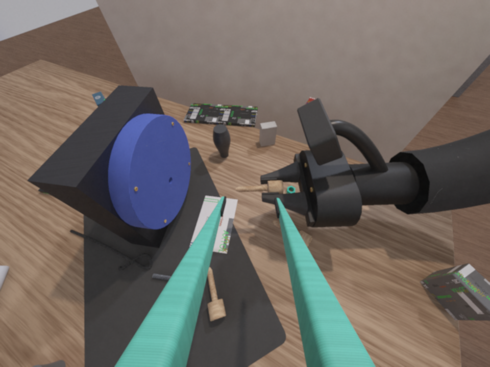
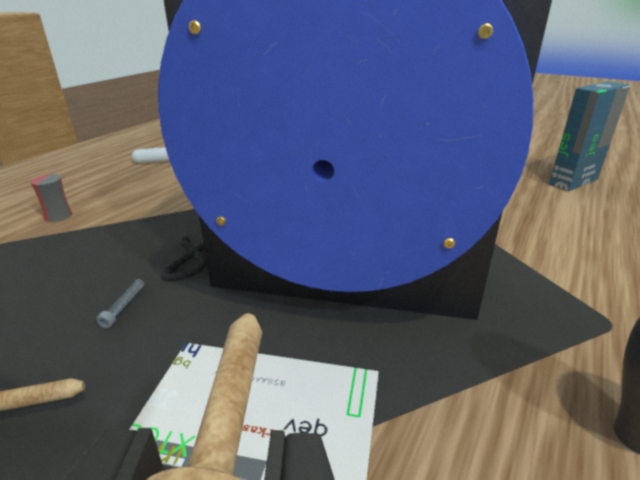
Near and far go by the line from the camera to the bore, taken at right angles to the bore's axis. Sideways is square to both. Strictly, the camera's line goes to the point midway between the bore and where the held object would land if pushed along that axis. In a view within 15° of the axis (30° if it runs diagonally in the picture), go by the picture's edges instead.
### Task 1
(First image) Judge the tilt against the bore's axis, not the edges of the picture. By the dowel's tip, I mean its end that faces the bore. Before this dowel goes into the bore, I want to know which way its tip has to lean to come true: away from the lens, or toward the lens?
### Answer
Away from the lens
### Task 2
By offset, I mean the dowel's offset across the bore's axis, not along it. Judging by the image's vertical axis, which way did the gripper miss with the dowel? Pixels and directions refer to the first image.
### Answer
Down
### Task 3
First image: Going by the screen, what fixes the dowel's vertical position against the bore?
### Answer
Bring it higher
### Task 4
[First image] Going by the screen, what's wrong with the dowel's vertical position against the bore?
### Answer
It's low
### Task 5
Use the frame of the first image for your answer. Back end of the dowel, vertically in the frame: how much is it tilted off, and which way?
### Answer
9°, up
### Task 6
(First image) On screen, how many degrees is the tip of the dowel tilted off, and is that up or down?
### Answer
9°, down
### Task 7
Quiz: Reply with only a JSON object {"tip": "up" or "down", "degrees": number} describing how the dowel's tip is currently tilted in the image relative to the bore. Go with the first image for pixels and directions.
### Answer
{"tip": "down", "degrees": 9}
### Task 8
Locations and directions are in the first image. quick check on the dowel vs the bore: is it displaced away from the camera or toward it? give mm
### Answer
away from the camera, 1.9 mm
